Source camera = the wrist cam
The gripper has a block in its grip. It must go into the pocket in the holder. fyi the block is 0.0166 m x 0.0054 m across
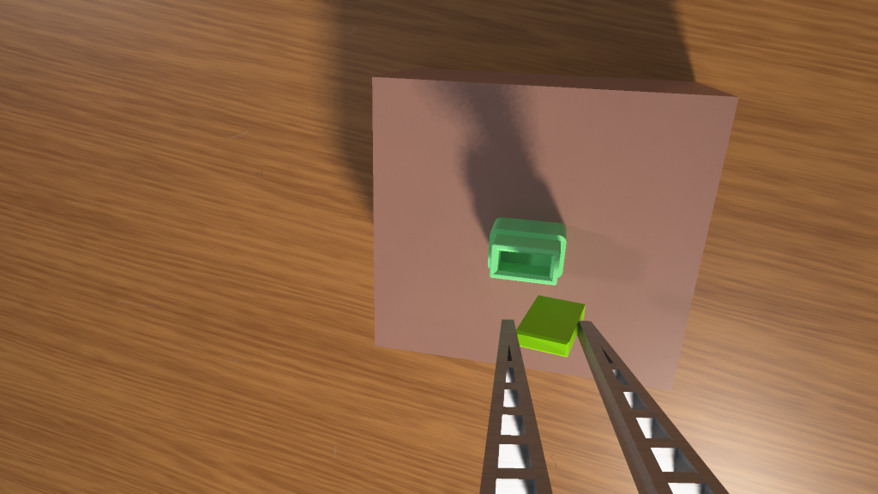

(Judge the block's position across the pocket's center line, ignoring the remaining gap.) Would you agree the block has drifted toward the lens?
No

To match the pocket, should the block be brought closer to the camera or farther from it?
Closer

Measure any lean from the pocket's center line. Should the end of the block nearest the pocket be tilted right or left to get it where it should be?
left

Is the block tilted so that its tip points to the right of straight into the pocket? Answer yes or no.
yes

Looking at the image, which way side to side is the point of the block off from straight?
Right

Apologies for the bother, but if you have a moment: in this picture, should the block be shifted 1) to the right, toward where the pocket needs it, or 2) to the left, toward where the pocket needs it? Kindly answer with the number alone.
2
